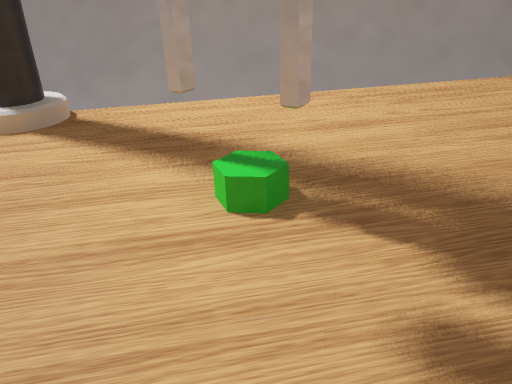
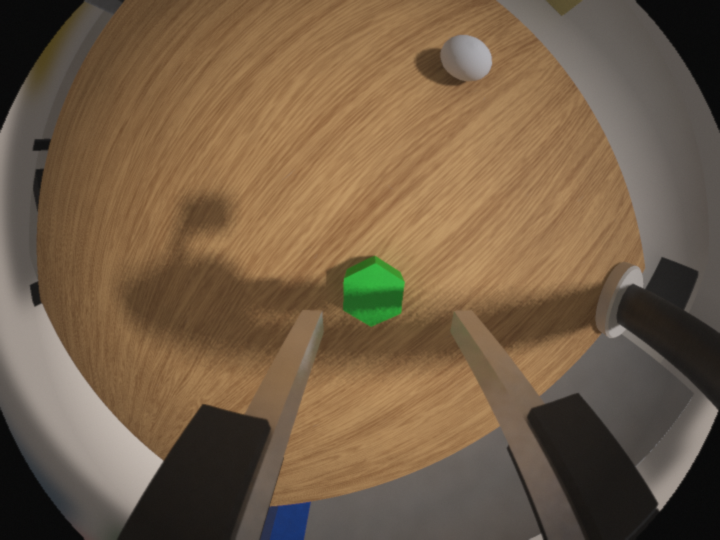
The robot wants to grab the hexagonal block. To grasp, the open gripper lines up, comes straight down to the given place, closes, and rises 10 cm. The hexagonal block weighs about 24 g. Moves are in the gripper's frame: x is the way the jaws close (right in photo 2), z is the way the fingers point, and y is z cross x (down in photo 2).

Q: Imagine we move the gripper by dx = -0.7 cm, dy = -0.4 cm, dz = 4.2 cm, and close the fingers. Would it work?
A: Yes.

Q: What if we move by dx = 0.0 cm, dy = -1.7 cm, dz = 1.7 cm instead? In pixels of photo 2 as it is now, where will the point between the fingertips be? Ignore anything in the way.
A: [387, 277]

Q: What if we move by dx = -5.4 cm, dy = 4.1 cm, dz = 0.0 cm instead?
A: [292, 378]
